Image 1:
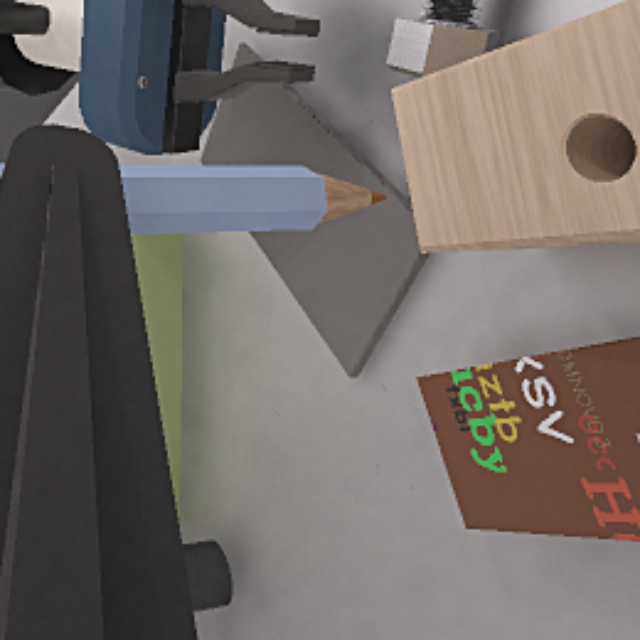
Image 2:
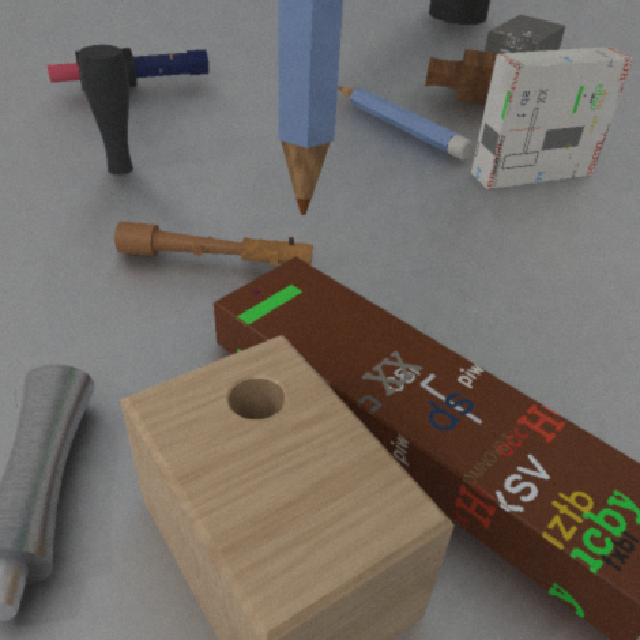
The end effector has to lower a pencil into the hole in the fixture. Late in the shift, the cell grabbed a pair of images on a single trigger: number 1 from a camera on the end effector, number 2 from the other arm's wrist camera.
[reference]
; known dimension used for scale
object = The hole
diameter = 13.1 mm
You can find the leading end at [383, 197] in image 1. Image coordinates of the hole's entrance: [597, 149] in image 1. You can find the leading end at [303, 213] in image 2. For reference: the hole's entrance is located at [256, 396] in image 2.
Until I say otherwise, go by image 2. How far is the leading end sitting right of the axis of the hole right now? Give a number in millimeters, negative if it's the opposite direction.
+9.5

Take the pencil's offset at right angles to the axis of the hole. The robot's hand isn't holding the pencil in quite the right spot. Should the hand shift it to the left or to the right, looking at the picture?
It should shift it to the left.

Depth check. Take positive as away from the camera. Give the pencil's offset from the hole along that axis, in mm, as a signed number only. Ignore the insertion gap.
+0.9

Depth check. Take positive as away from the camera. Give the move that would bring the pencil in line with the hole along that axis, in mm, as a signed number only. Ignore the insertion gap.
-0.9
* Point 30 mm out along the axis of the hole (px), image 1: [478, 146]
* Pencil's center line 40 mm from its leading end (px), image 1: [180, 198]
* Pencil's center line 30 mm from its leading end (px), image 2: [308, 48]
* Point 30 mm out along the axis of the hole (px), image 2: [254, 296]
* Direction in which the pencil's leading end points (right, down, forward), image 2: [-0.06, 0.75, 0.66]
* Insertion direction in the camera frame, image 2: [-0.06, 0.75, 0.66]
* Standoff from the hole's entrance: 49.4 mm
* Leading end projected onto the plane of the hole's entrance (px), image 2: [297, 393]
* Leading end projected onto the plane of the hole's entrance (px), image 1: [587, 195]
